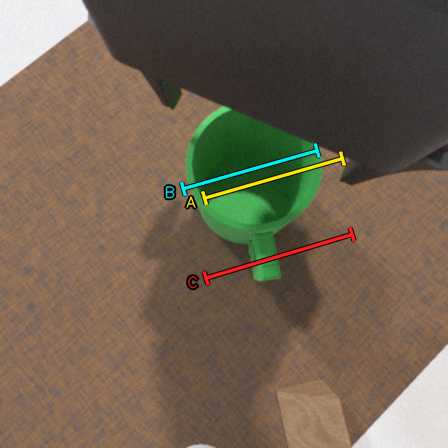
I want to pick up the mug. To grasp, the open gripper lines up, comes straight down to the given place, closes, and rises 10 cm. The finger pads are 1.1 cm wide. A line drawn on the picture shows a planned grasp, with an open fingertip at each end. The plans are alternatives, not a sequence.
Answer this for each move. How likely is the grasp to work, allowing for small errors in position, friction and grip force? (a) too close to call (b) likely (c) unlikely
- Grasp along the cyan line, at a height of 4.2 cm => b
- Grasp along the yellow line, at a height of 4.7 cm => c
